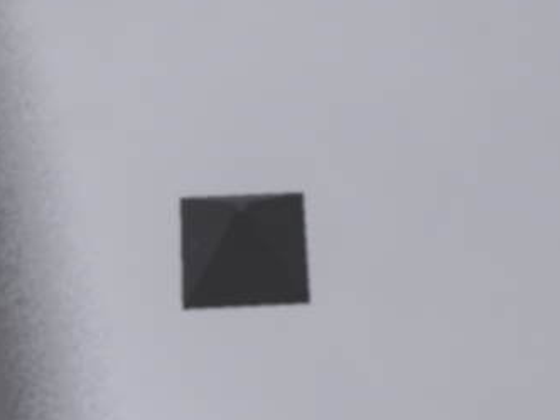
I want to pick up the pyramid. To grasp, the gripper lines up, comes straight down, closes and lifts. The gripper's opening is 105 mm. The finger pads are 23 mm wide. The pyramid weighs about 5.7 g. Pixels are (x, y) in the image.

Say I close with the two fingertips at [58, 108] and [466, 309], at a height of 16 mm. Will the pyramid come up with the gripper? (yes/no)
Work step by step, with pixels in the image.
Way in: clear.
The fingers overlap it by 5 mm from their tips.
They meet a corner or a slope.
That's too steep for friction to hold.
Answer: no
